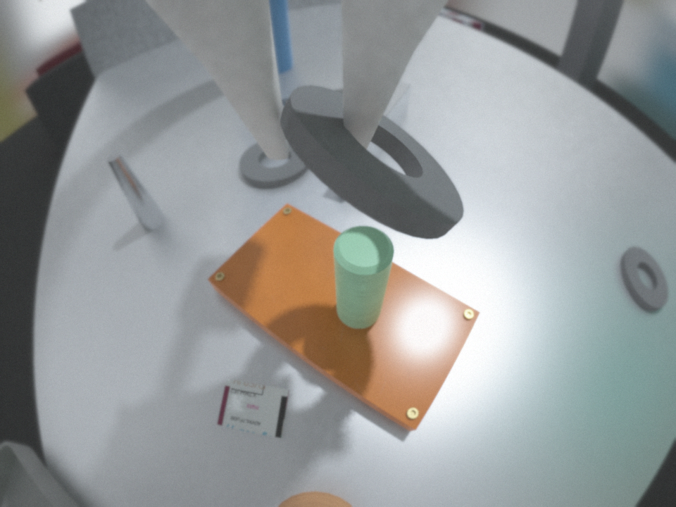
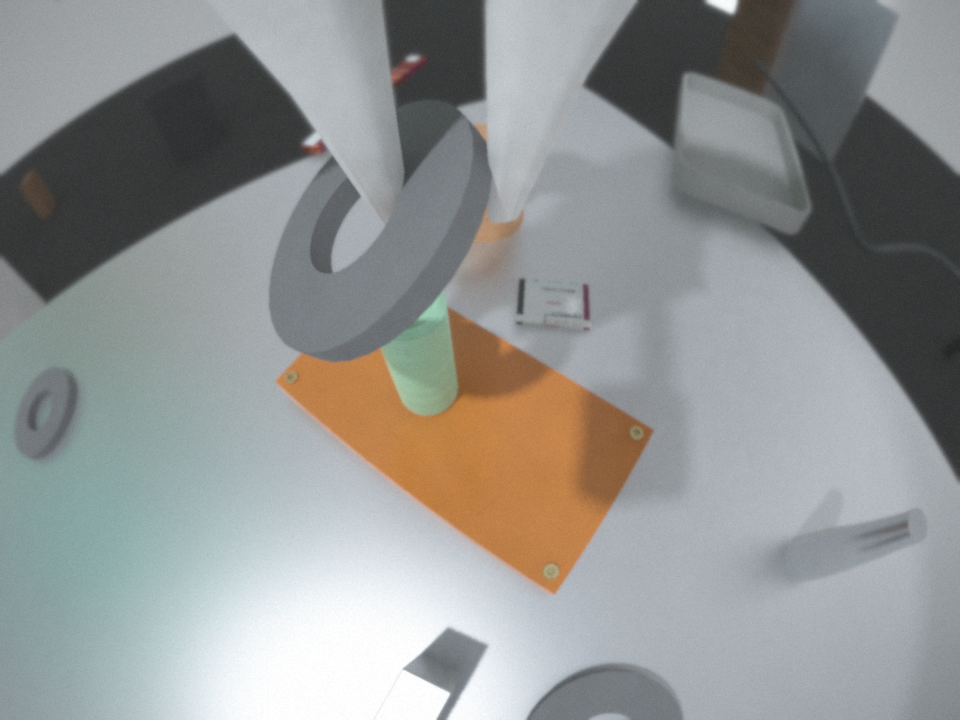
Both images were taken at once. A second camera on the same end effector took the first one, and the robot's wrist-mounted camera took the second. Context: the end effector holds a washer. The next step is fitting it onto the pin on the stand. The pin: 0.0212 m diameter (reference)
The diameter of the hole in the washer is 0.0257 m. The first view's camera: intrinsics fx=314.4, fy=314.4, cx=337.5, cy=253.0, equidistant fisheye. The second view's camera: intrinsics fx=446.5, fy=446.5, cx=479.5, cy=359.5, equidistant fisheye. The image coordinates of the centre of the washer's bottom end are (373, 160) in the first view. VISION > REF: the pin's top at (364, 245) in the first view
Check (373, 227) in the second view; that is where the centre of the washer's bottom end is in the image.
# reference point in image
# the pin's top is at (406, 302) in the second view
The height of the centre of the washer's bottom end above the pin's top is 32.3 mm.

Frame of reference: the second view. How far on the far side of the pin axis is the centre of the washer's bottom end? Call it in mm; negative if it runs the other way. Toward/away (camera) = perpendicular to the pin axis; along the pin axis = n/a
-5

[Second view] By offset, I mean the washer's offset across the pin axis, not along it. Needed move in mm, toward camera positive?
-5 mm

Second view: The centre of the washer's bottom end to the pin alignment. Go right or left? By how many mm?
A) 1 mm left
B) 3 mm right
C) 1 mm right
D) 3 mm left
B

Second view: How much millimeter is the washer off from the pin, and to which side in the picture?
3 mm to the left

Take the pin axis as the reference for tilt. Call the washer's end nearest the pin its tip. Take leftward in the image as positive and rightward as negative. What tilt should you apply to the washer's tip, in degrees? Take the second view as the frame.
33.5°

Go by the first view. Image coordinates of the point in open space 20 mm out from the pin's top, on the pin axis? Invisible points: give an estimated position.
(367, 205)

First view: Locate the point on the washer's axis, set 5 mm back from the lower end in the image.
(383, 146)

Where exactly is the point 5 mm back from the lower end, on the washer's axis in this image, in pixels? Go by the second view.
(355, 215)

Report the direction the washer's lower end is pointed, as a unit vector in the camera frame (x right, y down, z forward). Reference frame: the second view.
[0.55, 0.29, 0.79]

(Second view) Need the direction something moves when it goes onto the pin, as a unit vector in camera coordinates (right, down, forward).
[0.02, 0.50, 0.87]

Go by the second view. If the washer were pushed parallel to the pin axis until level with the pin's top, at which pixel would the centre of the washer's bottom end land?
(399, 319)

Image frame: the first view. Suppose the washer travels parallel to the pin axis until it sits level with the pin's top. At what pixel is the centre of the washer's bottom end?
(367, 232)

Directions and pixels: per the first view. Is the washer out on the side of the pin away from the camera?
Yes

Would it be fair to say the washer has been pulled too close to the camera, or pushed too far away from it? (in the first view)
pushed
